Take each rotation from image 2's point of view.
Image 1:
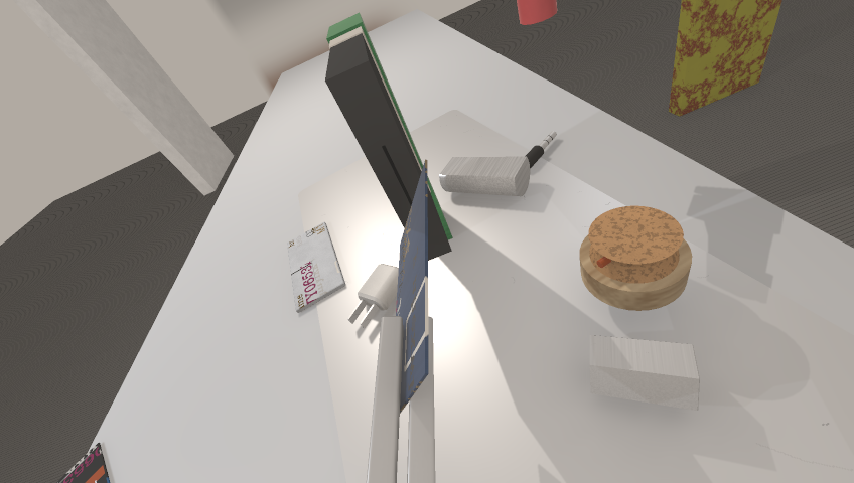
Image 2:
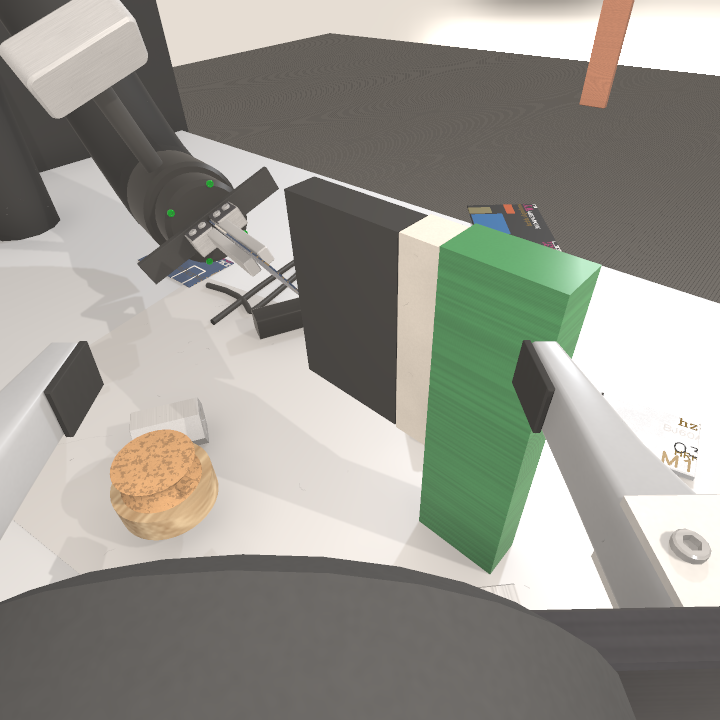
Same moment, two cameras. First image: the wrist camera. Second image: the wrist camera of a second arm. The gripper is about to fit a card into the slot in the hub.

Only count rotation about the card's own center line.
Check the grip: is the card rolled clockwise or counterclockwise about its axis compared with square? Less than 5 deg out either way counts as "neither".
Counterclockwise

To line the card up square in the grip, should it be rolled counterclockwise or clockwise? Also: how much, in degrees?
Clockwise, 13.0 deg
